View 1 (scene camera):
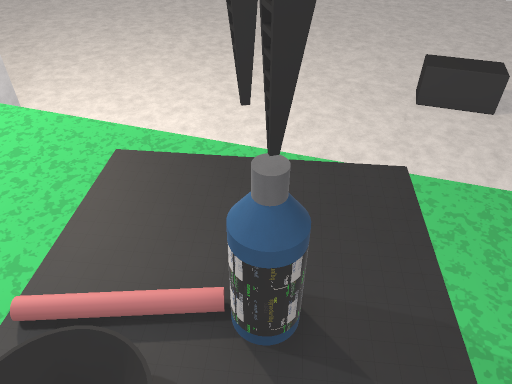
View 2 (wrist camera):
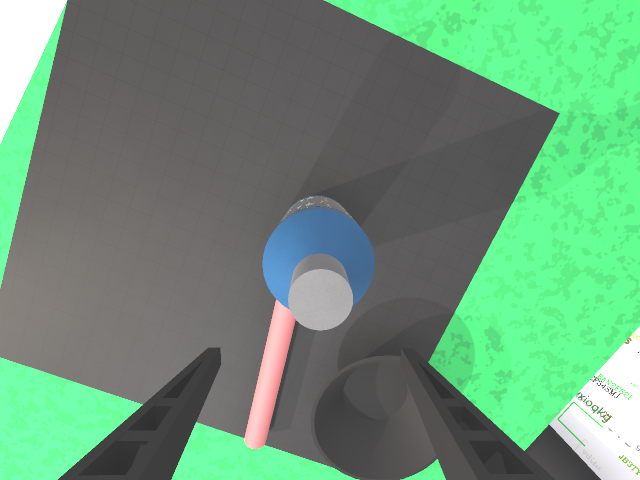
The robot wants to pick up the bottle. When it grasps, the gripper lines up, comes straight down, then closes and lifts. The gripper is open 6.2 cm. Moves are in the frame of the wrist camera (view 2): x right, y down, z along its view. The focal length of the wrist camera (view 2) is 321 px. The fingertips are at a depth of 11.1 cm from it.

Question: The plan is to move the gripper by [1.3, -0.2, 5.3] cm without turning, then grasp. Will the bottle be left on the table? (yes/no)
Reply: yes

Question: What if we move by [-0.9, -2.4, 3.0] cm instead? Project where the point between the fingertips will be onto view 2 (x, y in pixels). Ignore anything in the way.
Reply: [292, 277]

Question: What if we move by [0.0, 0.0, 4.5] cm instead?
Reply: [313, 322]

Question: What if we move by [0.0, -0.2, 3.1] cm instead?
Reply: [313, 326]

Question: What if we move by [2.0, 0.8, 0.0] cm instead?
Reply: [367, 379]

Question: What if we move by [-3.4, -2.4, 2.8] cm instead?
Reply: [234, 277]

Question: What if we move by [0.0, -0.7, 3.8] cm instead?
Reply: [313, 310]

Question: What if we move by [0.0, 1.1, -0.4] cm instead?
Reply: [311, 394]
